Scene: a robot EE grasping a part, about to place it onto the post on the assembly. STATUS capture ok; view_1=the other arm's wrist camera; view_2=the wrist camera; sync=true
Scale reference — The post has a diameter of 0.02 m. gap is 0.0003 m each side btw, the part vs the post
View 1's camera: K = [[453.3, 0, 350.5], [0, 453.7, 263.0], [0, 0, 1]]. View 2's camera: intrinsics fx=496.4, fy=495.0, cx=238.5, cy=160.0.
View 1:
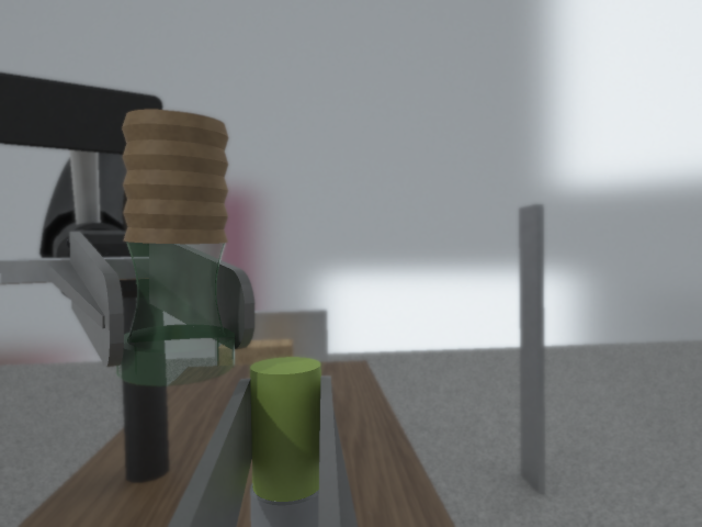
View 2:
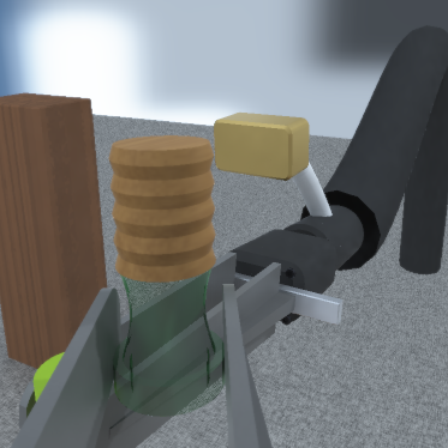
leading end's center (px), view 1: [178, 366]
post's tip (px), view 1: [285, 365]
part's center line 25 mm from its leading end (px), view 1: [177, 273]
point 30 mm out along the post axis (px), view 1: [284, 260]
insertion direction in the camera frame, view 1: [0.01, 1.00, 0.03]
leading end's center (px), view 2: [170, 379]
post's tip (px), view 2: [72, 372]
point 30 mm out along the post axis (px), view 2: [61, 274]
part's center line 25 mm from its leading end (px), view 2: [167, 291]
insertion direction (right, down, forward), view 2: [0.00, 0.96, 0.27]
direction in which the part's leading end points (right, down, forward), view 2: [0.01, 0.98, 0.19]
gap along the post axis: 2.3 mm
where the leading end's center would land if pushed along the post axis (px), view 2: [171, 386]
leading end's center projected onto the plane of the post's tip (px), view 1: [178, 375]
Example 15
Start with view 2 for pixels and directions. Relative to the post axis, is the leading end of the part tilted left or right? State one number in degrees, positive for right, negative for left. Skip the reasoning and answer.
-0.9
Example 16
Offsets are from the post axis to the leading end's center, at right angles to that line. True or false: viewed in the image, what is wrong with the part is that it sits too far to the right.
True
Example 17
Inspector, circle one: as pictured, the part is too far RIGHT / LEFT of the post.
Right
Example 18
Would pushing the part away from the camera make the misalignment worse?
No
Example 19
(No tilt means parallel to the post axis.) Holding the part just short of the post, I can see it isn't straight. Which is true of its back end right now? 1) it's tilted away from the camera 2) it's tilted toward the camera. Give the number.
1
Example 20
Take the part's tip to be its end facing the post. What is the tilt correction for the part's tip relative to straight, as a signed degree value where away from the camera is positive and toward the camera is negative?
+4.5°
